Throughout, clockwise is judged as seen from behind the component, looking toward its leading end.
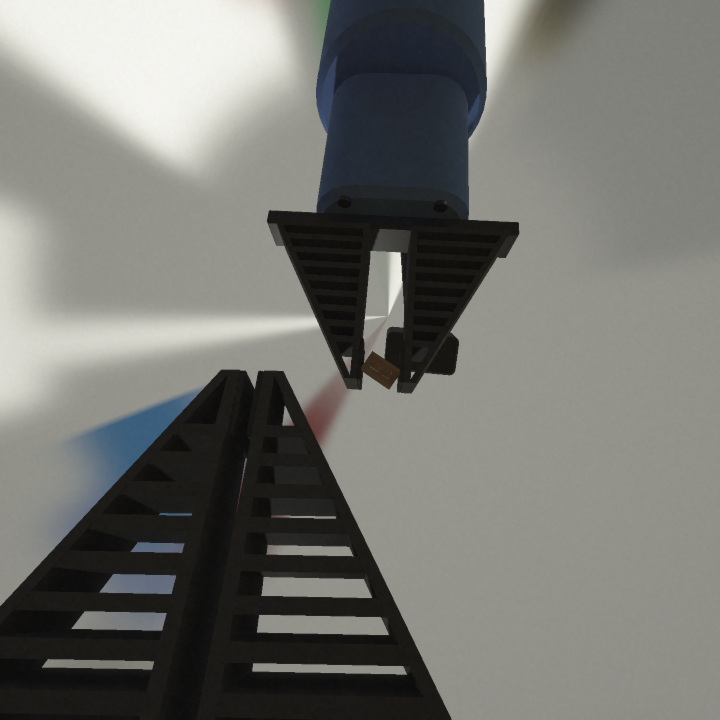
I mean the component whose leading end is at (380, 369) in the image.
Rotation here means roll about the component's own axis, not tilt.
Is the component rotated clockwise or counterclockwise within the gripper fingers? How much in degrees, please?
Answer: counterclockwise, 30°
